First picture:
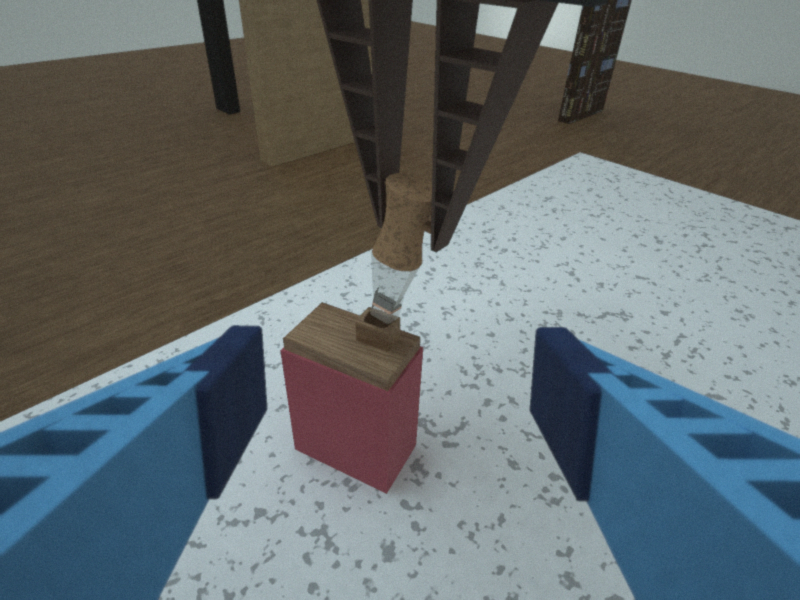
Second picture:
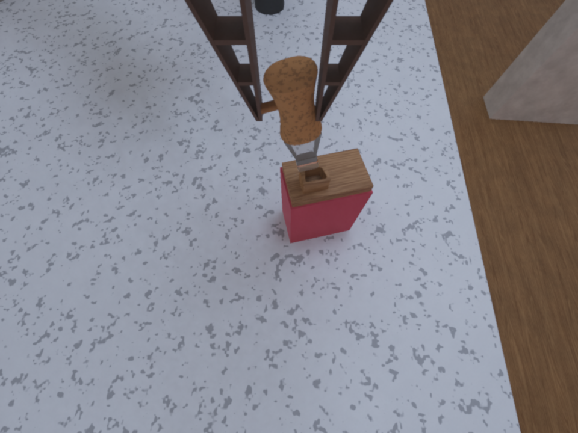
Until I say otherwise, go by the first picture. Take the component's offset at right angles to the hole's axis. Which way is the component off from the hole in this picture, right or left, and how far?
Right, 2.6 mm
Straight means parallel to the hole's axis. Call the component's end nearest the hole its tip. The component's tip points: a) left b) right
a
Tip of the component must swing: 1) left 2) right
2
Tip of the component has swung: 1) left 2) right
1
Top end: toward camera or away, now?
toward
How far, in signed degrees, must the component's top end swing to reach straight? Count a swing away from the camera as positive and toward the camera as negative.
+4°
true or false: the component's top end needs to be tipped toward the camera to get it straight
false
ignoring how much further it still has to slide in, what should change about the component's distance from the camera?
make it farther
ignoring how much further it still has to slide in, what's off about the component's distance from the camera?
it's too close
